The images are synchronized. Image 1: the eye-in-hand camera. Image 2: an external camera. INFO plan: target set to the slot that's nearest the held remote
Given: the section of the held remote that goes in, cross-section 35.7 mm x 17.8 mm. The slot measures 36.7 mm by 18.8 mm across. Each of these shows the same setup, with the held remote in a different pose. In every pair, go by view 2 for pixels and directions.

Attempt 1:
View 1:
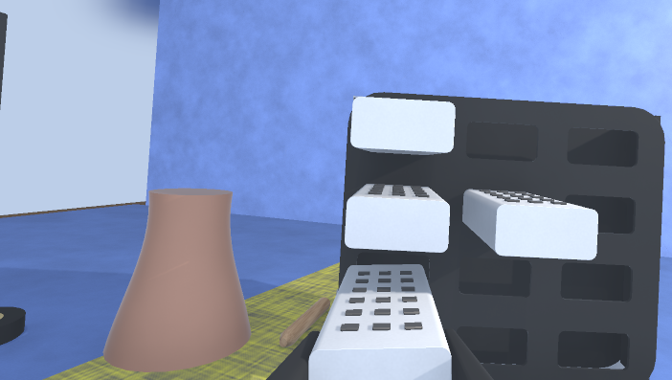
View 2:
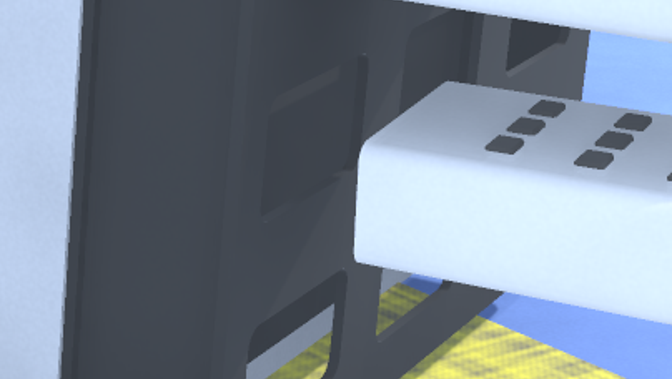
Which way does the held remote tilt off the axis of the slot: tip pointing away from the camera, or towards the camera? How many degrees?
0°

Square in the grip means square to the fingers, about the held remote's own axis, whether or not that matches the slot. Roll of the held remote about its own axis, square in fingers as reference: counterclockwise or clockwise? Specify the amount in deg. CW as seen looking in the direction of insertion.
0°

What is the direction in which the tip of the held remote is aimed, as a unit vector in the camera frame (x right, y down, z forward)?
[-0.84, -0.17, 0.52]

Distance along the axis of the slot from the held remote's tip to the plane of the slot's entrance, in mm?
14.8 mm

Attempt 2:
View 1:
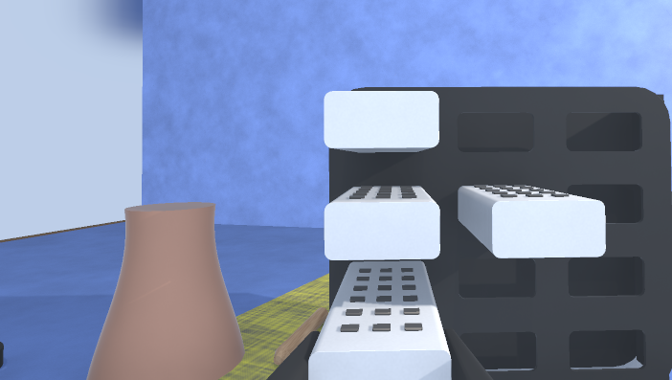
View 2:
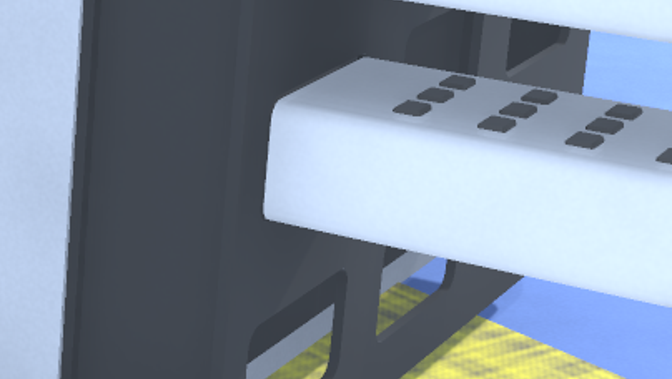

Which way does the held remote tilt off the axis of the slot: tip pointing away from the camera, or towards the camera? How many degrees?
0°

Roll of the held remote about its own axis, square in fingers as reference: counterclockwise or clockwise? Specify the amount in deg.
0°

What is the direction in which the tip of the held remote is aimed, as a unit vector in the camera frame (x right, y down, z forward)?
[-0.83, -0.19, 0.52]

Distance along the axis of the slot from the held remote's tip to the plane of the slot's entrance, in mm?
0.1 mm

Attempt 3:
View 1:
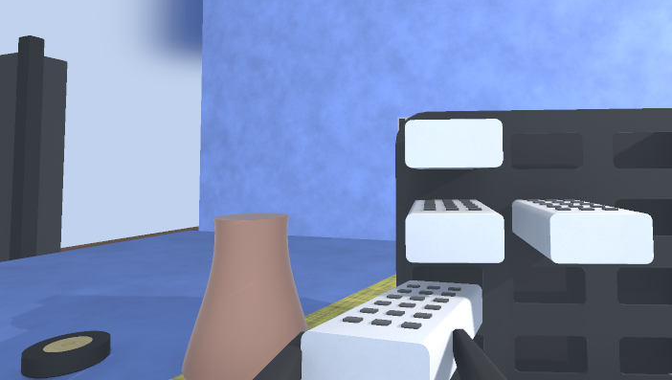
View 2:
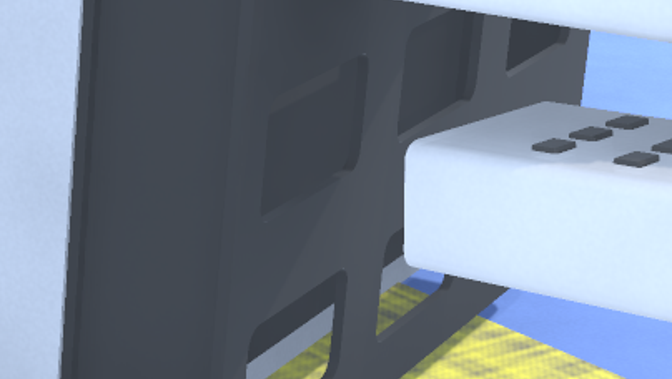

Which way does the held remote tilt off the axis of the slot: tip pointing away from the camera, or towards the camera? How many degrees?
Away, 16°

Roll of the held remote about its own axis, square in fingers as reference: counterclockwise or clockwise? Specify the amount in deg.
Clockwise, 1°

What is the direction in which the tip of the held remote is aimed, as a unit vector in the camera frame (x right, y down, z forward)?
[-0.66, -0.15, 0.73]

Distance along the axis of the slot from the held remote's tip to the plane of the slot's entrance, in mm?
26.1 mm
